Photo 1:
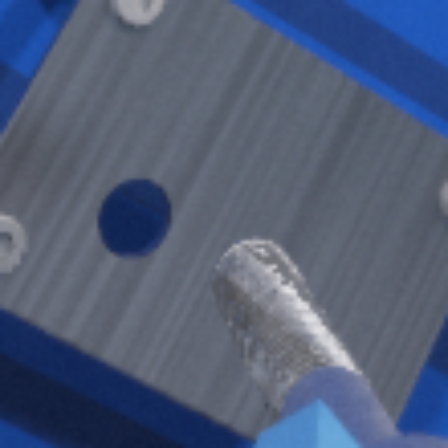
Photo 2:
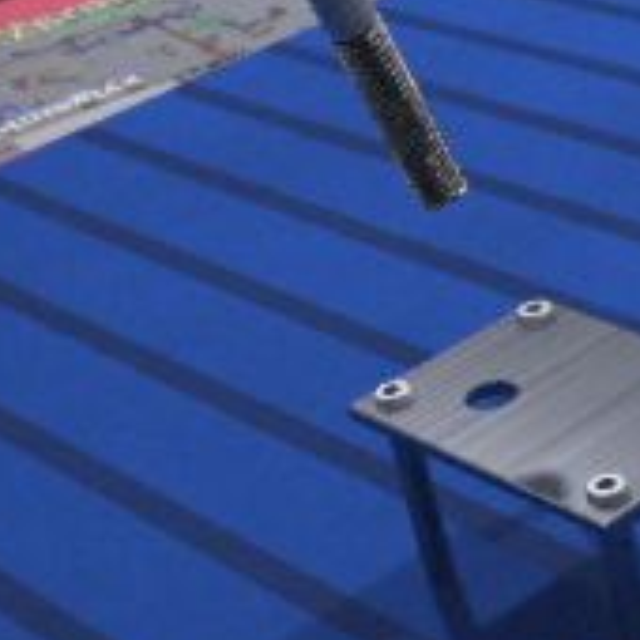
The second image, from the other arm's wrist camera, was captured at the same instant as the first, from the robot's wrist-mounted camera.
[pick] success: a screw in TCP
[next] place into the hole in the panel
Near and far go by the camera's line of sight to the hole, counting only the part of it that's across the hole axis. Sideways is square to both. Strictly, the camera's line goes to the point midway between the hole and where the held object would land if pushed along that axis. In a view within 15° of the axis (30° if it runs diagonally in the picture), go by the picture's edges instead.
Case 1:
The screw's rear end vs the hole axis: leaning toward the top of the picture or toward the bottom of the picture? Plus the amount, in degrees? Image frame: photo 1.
down, 12°

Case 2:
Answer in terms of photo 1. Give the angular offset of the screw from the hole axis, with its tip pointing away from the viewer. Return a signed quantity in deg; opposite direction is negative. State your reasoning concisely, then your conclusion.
Tip at (251, 278)
20 mm back along its center line: (300, 365)
If it were straight, that would be at (342, 326)
The difference has a component of 19.3 px toward the viewer
At about 10.48 px/mm, that's 19.3 / 10.48 = 1.8 mm
Its rear end leans asin(1.8 / 20) = 5° that way, so its tip points away from the viewer
Final answer: +5

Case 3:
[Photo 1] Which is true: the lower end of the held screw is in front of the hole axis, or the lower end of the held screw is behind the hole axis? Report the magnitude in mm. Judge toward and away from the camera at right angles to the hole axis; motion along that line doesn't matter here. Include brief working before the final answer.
Photo 1: tip at (251, 278), hole at (135, 218)
Photo 2: tip at (443, 195), hole at (491, 395)
Let g be the gap along the axis, d the offset away from photo 1's camera, and s the offset downward in photo 1
s ≈ -0.1 mm
In photo 1 it looks 12.5 mm out along the axis: 0.37 g + 0.93 d = 12.5
In photo 2 it looks 30.5 mm out along the axis: 0.87 g - 0.4 d - 0.28 s = 30.5
Solving: g = 34.8 mm, d = -0.4 mm
Final answer: in front, 0.4 mm
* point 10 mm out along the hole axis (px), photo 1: (165, 234)
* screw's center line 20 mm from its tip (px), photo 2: (383, 82)
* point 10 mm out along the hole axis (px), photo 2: (478, 340)
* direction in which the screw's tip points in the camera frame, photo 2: [0.34, 0.74, 0.58]
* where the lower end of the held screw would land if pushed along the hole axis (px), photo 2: (490, 394)
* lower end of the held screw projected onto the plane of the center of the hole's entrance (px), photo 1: (133, 215)
